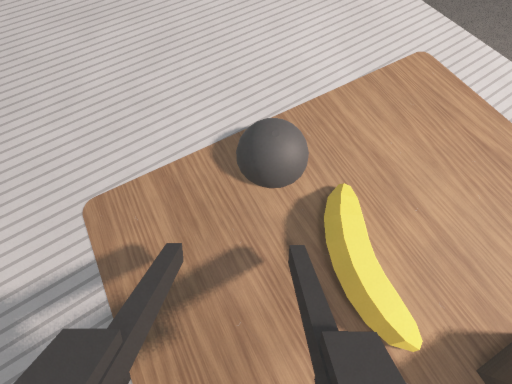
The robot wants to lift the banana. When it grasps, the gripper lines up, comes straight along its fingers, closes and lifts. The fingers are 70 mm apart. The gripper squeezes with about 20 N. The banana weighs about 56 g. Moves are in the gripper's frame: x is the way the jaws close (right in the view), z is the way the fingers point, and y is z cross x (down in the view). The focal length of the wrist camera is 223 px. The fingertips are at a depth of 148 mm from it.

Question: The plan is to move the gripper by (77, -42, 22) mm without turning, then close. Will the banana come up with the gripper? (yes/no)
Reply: no

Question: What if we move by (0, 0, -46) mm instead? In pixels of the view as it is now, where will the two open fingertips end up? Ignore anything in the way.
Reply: (153, 307) and (303, 309)
